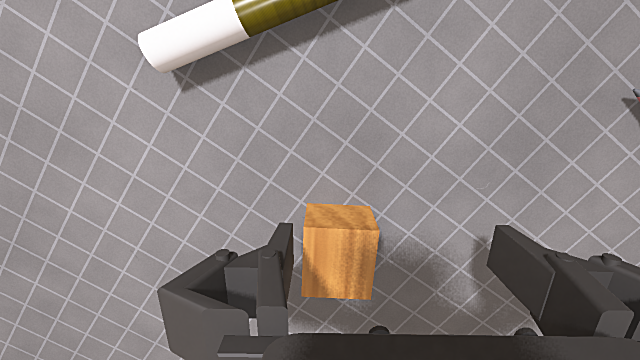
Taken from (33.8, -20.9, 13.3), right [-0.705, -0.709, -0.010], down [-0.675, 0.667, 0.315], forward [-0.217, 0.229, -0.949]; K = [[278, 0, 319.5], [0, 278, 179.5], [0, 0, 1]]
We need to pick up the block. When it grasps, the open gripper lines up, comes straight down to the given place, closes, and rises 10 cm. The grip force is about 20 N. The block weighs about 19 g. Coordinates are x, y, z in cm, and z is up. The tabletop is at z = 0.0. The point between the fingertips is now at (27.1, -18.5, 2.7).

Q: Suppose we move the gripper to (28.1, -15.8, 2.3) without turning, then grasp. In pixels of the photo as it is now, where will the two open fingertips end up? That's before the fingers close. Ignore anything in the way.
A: (239, 259) and (424, 261)

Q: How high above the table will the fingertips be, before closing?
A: 2.3 cm

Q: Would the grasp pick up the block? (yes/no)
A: yes

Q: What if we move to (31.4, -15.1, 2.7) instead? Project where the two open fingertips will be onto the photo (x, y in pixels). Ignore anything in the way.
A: (166, 227) and (366, 230)

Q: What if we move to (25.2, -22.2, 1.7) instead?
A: (382, 207) and (572, 209)

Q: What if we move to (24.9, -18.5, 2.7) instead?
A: (328, 273) and (518, 276)

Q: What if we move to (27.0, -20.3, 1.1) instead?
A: (322, 203) and (504, 205)
